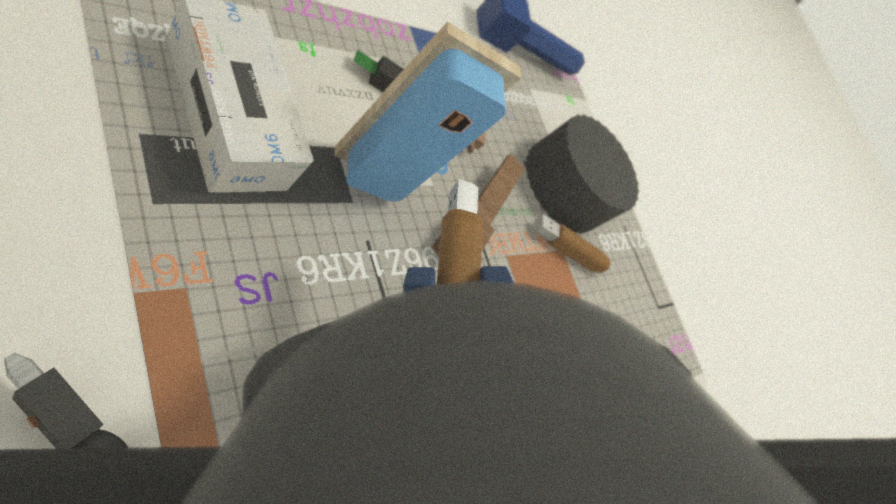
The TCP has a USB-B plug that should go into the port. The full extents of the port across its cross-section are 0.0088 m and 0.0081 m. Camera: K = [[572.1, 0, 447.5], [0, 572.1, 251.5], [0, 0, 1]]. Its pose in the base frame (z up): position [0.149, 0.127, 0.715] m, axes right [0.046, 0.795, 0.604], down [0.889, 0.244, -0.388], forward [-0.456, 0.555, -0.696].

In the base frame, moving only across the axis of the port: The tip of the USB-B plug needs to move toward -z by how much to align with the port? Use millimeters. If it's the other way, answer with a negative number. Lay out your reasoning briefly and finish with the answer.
Move to the right ≈ -1.9 mm, along [0.03, 0.77, 0.63]
Move further from the camera ≈ 1.4 mm, along [0.03, 0.63, -0.77]
z: -1.9 × 0.63 + 1.4 × -0.77 = -2.3 mm
Answer: 2.3

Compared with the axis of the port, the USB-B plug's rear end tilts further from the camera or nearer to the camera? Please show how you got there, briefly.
Tip at (464, 188)
30 mm back along its center line: (459, 269)
If it were straight, that would be at (467, 272)
The difference has a component of 2.3 px nearer to the camera
At about 1.52 px/mm, that's 2.3 / 1.52 = 1.5 mm
Its rear end leans asin(1.5 / 30) = 3° that way, so its tip points further from the camera
Answer: Nearer

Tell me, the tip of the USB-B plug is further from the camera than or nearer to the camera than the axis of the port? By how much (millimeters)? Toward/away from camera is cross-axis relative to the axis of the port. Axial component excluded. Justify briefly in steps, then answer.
Tip at (464, 188), port at (456, 122)
Gap along the axis ≈ 28.8 mm
Pushed straight in, it lands at (462, 119)
Its miss has a component of 2.8 px nearer to the camera
Scale that way ≈ 1.96 px/mm
Offset = 2.8 / 1.96 = 1.4 mm
Answer: Nearer, 1.4 mm

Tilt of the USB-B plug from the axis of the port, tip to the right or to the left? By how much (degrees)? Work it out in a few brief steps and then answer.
Tip at (464, 188)
30 mm back along its center line: (459, 269)
If it were straight, that would be at (467, 272)
The difference has a component of 7.7 px to the left
At about 3.39 px/mm, that's 7.7 / 3.39 = 2.3 mm
Its rear end leans asin(2.3 / 30) = 4° that way, so its tip points to the right
Answer: Right, 4°

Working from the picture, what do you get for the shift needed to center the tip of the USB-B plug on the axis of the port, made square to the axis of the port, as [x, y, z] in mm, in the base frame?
[0.0, -0.6, -2.3]

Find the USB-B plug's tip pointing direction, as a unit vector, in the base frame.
[-0.99, 0.13, 0.01]

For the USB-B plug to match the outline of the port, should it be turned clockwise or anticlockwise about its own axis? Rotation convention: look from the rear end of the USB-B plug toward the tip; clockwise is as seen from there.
Clockwise

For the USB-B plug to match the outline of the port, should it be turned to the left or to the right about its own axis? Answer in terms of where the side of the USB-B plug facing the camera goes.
Right

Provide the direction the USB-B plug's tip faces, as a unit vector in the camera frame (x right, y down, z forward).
[0.06, -0.85, 0.52]

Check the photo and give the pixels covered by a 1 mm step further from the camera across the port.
1.9

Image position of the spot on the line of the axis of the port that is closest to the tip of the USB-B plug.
(458, 191)
